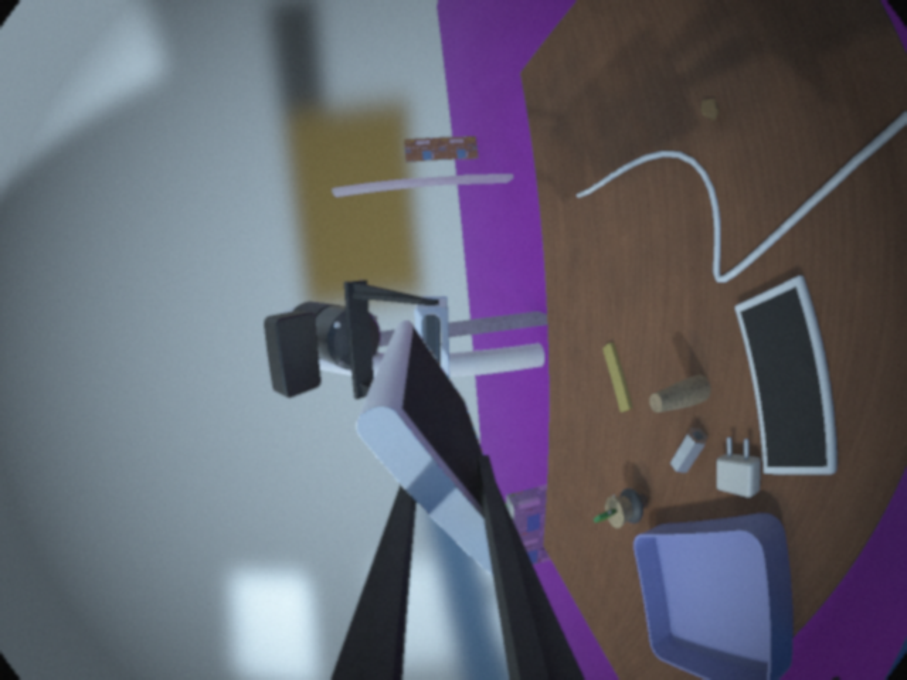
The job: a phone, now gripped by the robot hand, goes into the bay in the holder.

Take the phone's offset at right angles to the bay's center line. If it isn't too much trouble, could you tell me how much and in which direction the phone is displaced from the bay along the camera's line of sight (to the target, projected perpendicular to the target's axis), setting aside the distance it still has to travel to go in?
3 mm toward the camera

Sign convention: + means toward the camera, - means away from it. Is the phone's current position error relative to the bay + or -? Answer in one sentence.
The error is +.

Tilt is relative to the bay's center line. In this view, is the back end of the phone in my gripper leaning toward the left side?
No

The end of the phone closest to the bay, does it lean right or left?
It leans left.

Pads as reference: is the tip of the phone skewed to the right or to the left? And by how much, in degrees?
Left, 3°

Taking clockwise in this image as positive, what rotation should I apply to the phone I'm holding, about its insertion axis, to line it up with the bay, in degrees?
+31°

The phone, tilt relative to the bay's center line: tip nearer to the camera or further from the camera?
Further

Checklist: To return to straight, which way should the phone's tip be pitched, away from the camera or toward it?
The tip should be pitched 2° toward the camera.

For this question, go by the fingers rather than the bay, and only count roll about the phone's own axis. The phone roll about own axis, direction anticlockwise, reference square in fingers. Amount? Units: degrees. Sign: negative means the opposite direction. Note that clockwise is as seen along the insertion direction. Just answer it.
32
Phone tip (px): (432, 367)
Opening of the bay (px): (432, 366)
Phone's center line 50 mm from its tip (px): (435, 396)
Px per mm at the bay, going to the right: 1.6
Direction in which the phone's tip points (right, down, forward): [-0.09, -0.20, 0.98]

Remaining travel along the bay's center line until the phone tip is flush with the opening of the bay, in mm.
Can't tell exactly at this size: probably 0 to 22 mm. A closer look would settle it.
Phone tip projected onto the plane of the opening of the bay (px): (432, 361)
